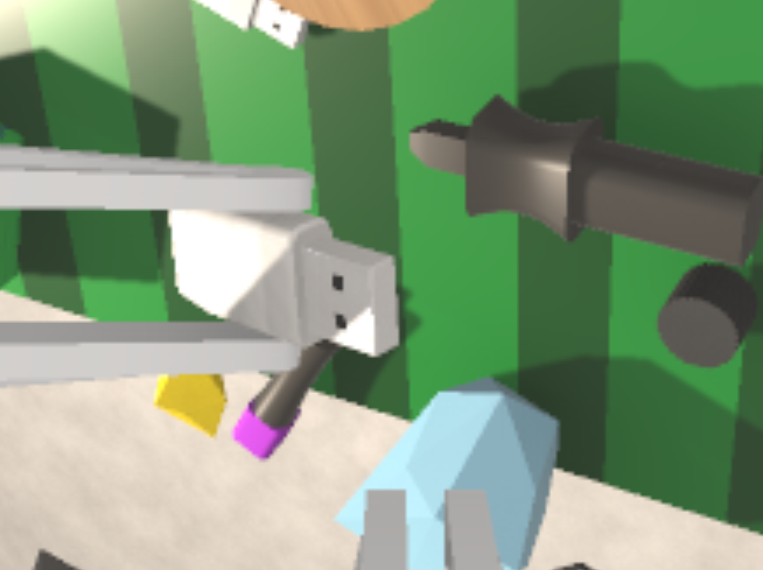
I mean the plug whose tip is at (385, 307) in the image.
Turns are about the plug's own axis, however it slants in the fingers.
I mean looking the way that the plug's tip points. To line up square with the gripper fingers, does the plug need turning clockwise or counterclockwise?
counterclockwise
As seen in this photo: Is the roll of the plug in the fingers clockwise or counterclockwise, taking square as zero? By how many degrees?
13° counterclockwise
